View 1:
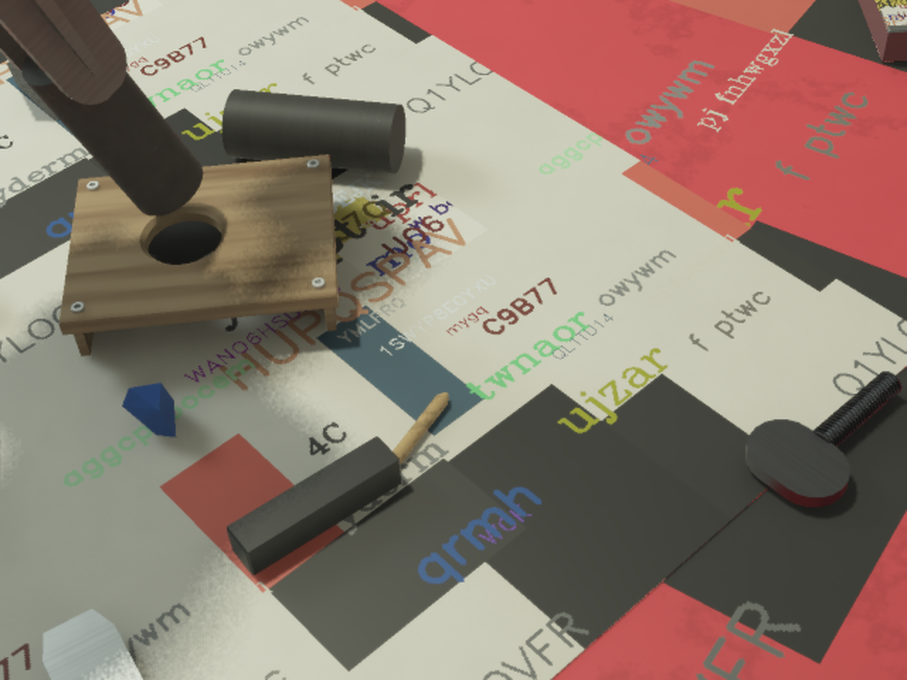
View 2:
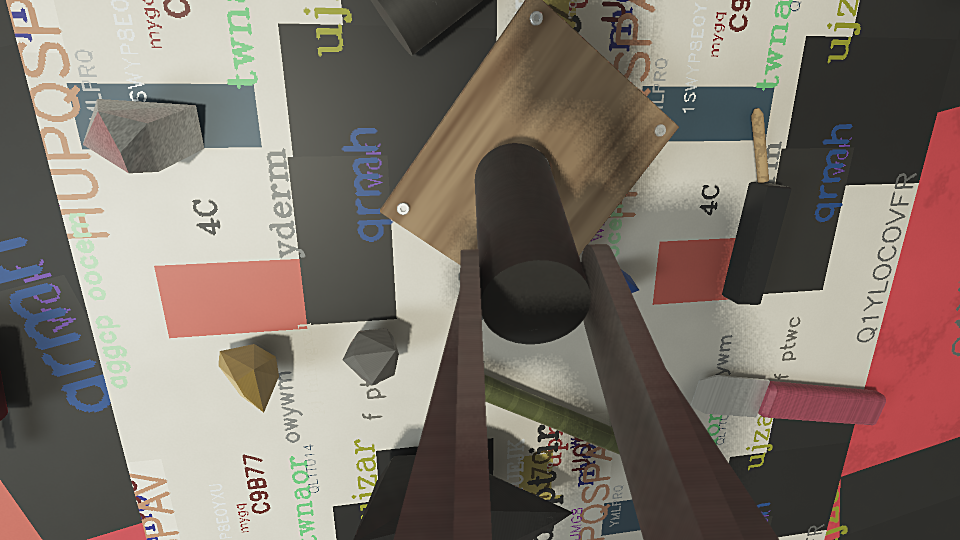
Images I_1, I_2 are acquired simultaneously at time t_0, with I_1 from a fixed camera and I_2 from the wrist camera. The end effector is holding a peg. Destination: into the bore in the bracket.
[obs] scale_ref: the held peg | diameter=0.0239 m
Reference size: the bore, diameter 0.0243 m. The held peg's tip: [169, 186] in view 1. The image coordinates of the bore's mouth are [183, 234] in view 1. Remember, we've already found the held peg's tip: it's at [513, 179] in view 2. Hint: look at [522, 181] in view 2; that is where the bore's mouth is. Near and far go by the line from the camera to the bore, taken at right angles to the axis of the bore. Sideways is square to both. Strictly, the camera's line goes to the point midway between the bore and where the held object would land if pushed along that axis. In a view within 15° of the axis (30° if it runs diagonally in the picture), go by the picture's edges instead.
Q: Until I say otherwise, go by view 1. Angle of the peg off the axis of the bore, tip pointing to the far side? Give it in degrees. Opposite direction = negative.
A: 1

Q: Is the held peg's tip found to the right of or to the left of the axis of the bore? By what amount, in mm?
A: 0.2 mm left

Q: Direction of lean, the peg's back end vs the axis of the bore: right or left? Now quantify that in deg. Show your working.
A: Tip at [169, 186]
30 mm back along its center line: [116, 123]
If it were straight, that would be at [149, 109]
The difference has a component of 35.7 px left
At about 3.42 px/mm, that's 35.7 / 3.42 = 10.4 mm
Its back end leans asin(10.4 / 30) = 20° that way, so its tip points right
Answer: 20° left

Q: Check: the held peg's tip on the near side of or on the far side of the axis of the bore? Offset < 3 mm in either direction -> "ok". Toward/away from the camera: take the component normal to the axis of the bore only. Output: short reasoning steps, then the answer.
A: View 1: tip at [169, 186], bore at [183, 234]
View 2: tip at [513, 179], bore at [522, 181]
Let g be the gap along the axis, d the offset away from view 1's camera, and s the offset to the right in view 1
s ≈ -0.2 mm
In view 1 it looks 15.8 mm out along the axis: 0.76 g + 0.66 d = 15.8
In view 2 it looks -2.8 mm out along the axis: 0.28 g - 0.96 d - 0.07 s = -2.8
Solving: g = 14.6 mm, d = 7.2 mm
Answer: far side

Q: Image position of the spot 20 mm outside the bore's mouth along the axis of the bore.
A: [170, 186]

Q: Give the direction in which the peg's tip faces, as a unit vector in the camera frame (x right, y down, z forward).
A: [0.37, 0.54, 0.76]

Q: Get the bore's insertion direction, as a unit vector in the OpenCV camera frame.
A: [0.05, 0.68, 0.73]

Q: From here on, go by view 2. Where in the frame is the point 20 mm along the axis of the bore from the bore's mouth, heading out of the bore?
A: [538, 191]

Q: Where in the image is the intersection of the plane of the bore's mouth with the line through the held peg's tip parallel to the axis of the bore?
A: [503, 173]

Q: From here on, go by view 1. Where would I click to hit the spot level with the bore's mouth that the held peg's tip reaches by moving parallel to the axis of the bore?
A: [178, 220]
